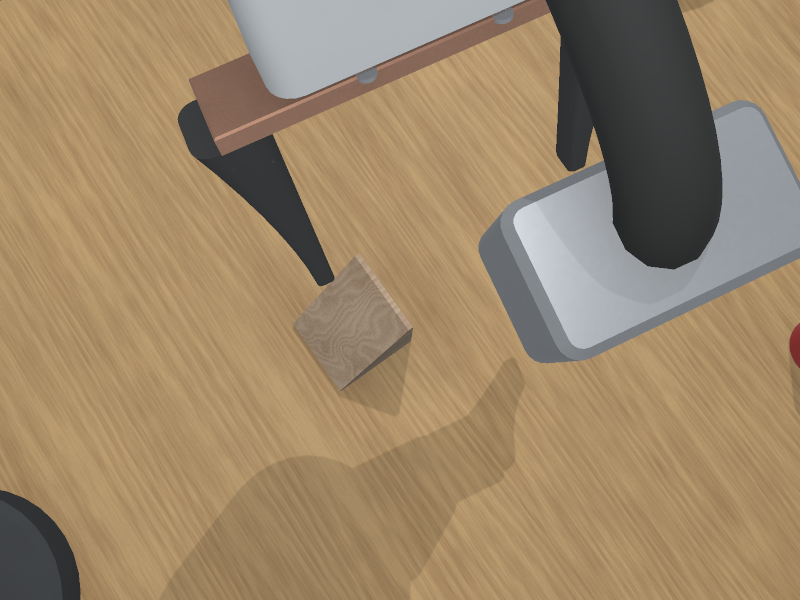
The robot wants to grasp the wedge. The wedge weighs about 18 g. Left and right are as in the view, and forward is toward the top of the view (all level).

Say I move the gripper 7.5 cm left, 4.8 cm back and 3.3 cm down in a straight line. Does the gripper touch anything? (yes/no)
no
